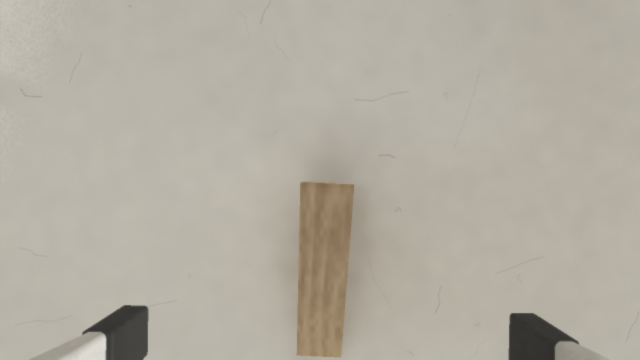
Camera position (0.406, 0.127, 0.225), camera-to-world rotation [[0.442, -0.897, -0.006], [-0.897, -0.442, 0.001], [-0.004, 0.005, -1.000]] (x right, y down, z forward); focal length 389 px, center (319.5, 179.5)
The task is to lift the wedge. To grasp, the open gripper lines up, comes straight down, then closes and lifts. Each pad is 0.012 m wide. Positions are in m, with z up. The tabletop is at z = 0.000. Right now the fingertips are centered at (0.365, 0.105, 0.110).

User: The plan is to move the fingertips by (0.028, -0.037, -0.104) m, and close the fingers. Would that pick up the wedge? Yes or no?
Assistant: No

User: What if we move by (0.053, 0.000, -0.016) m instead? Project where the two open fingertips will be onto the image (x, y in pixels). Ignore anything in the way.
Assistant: (239, 171) and (554, 177)

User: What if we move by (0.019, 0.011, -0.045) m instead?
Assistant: (193, 234) and (451, 239)

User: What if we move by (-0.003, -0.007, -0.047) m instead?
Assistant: (212, 299) and (466, 304)

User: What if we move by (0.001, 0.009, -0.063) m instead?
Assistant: (192, 266) and (424, 270)

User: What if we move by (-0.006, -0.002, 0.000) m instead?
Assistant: (147, 351) and (506, 359)

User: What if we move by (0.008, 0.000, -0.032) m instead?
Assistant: (195, 278) and (477, 283)
